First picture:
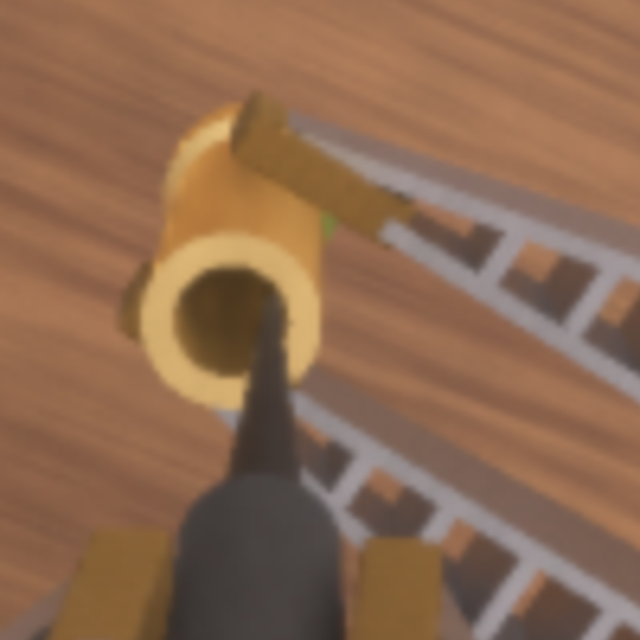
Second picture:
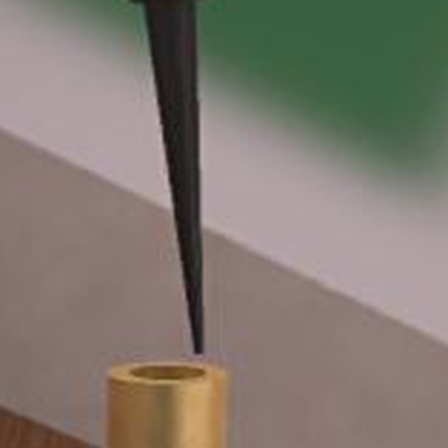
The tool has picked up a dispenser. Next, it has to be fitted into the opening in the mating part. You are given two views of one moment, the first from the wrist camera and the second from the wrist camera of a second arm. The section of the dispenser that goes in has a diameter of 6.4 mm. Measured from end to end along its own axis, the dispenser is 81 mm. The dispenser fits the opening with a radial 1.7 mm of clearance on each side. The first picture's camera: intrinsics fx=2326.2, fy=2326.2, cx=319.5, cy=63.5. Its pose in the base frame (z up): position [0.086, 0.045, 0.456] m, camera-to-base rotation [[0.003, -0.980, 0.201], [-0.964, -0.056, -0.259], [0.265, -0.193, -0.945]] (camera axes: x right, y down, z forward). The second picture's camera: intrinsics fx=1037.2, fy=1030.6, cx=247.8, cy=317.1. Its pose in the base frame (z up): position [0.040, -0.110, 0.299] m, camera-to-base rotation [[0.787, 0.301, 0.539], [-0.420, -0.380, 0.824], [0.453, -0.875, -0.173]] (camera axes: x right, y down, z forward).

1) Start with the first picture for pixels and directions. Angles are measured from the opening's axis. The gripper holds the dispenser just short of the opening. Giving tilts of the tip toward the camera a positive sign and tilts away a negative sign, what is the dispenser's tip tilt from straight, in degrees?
+6°
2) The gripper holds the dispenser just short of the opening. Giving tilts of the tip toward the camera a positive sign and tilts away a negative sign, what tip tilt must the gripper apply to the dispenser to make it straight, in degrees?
-6°
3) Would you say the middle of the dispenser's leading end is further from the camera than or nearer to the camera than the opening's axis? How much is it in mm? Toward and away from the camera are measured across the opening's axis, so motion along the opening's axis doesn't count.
3.0 mm nearer
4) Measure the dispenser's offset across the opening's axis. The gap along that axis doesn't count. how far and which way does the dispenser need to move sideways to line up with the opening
3.3 mm left
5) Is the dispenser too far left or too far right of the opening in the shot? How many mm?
Right, 3.3 mm
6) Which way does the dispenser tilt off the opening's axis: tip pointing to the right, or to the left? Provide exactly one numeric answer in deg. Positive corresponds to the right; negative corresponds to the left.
-1
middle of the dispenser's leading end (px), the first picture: [273, 301]
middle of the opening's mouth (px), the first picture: [231, 321]
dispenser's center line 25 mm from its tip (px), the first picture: [266, 428]
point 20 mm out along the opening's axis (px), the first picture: [219, 392]
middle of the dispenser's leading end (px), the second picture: [199, 353]
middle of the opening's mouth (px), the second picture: [167, 372]
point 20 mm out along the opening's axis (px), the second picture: [169, 214]
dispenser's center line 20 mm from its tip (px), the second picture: [185, 193]
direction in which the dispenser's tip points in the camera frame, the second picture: [0.07, 0.98, 0.20]
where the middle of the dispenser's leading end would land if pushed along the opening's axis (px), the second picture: [198, 375]
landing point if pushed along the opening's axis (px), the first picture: [274, 292]
